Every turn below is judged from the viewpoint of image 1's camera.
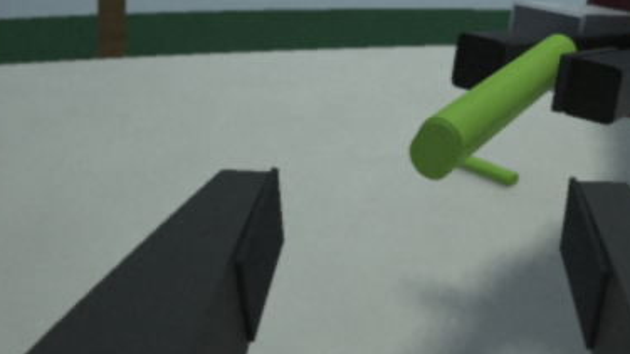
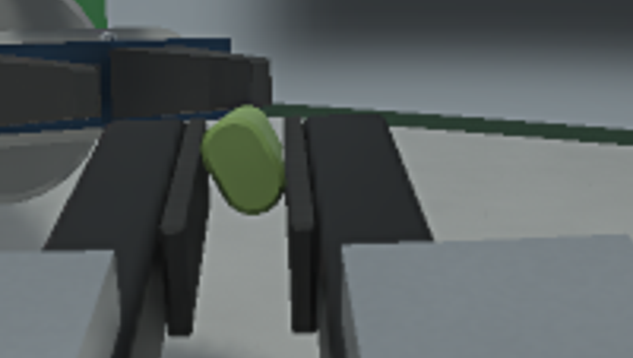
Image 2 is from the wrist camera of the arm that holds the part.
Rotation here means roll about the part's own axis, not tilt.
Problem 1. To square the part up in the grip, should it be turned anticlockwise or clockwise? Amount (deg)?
Anticlockwise, 28°
